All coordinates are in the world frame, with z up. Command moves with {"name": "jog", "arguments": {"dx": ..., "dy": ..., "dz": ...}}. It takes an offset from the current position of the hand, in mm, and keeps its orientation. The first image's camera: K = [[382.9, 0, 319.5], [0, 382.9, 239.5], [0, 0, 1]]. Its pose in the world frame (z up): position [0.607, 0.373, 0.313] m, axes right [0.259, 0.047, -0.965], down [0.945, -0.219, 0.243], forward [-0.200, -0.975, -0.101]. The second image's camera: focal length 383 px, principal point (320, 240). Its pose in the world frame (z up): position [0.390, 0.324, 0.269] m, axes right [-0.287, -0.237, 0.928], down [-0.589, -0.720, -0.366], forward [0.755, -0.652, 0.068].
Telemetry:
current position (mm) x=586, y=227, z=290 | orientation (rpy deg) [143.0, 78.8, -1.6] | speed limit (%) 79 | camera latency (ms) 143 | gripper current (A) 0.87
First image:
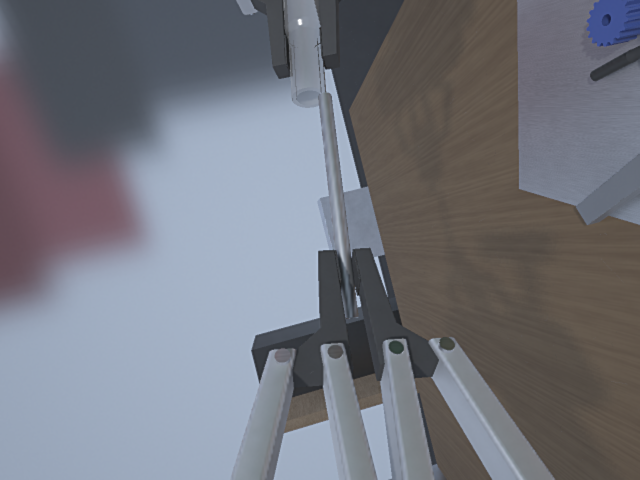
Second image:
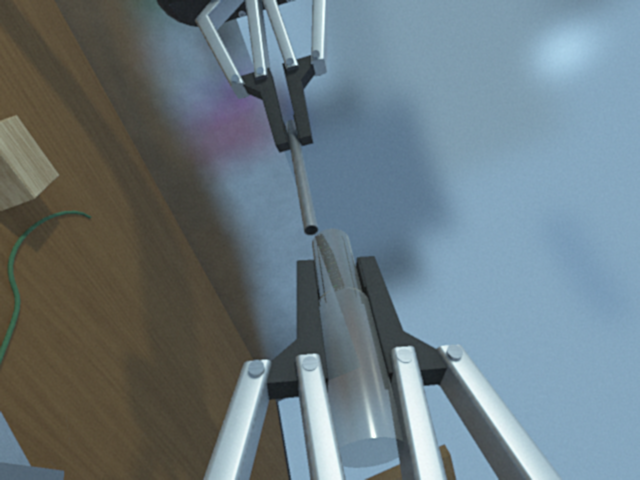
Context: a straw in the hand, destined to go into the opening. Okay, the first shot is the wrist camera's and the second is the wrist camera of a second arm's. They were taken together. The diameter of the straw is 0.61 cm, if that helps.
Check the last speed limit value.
79%
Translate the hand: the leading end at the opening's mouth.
{"name": "jog", "arguments": {"dx": -5, "dy": -6, "dz": 6}}
